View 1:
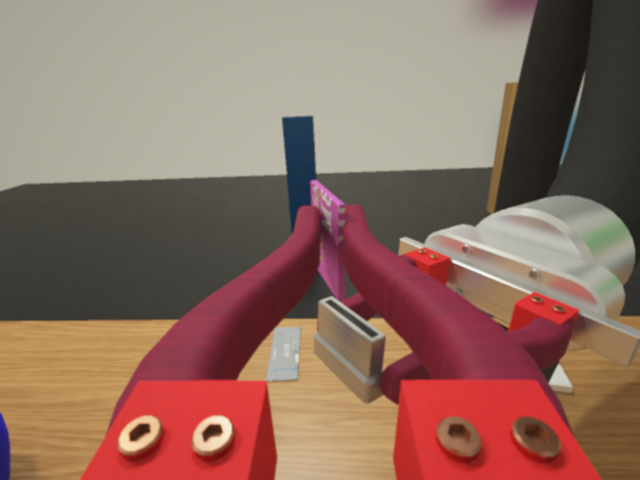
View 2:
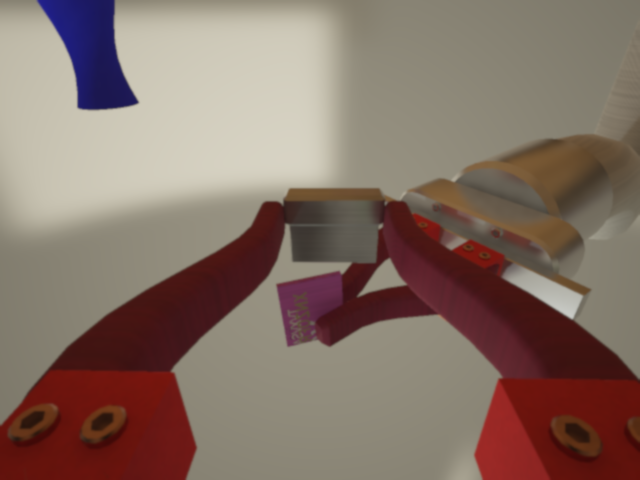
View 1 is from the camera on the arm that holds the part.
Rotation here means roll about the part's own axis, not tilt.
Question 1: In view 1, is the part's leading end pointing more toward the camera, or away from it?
Away

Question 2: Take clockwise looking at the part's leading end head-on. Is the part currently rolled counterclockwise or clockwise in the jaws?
Clockwise

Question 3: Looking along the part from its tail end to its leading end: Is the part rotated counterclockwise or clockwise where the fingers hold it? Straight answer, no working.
Counterclockwise

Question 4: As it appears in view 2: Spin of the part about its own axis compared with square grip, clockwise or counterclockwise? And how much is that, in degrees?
20° clockwise

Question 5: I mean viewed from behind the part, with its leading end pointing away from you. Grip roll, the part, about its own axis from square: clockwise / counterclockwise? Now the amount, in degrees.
20° counterclockwise
